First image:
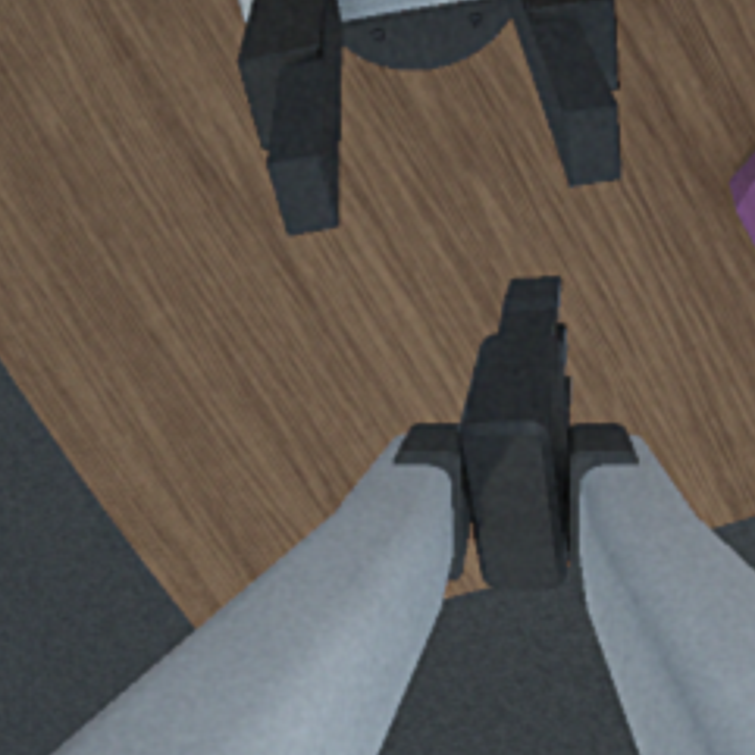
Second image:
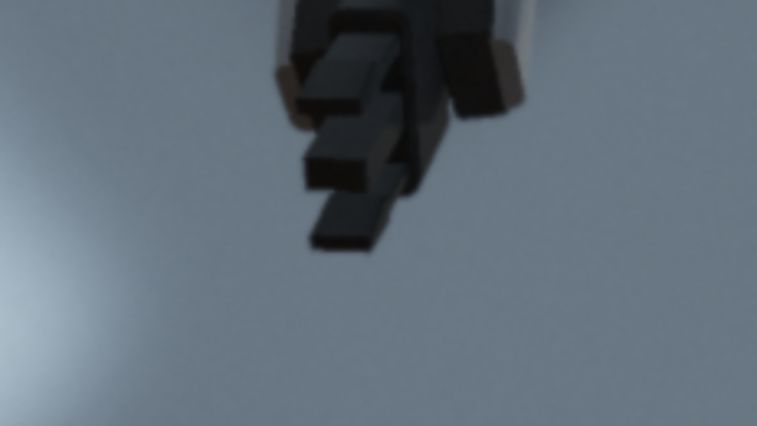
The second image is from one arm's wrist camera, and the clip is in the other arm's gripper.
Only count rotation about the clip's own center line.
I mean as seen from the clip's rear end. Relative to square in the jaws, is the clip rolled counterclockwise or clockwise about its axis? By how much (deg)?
counterclockwise, 6 degrees
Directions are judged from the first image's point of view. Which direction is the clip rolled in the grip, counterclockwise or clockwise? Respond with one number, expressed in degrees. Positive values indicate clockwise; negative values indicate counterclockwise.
-6
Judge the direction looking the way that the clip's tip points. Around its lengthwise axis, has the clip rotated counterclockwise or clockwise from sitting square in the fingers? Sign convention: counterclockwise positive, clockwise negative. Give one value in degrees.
+6
